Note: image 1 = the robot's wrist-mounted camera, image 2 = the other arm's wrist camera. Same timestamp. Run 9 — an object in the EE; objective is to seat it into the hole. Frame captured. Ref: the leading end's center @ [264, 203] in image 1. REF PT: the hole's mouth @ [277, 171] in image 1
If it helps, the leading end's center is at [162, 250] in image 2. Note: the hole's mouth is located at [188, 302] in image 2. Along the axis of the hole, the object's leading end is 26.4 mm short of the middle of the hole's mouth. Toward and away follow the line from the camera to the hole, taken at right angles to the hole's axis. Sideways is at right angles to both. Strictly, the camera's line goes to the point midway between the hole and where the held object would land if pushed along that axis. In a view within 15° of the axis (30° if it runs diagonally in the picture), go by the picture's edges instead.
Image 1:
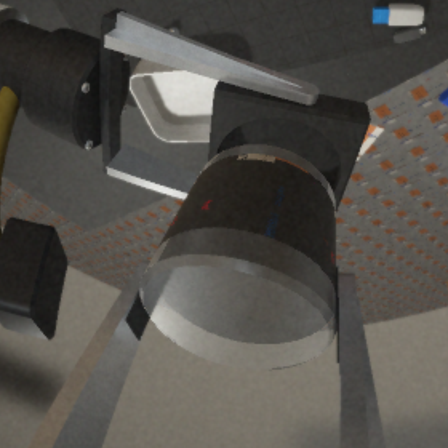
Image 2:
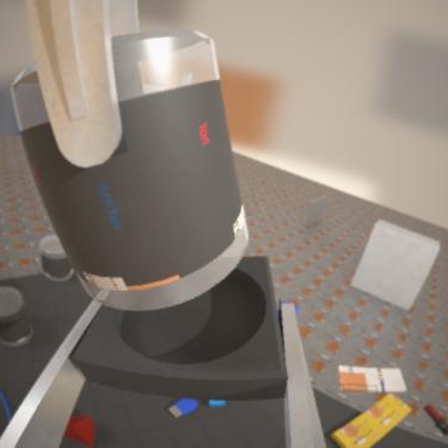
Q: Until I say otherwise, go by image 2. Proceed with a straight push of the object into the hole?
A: No. Swing the object's rear end 9° right, pivoting on its leading end. Move the object 5.3 mm right and 2.5 mm farther from the camera. Then guide it straight in.
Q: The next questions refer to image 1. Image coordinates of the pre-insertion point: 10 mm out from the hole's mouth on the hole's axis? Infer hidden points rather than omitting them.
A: [276, 185]
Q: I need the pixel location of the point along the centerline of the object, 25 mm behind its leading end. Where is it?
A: [253, 245]
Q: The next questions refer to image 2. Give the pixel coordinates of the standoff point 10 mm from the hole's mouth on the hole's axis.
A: [184, 282]
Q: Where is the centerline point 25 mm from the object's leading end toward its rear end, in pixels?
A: [138, 180]
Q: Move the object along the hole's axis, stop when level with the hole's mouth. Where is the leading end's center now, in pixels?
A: [175, 309]
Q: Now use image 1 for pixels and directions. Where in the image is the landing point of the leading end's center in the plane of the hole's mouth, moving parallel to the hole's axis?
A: [270, 162]
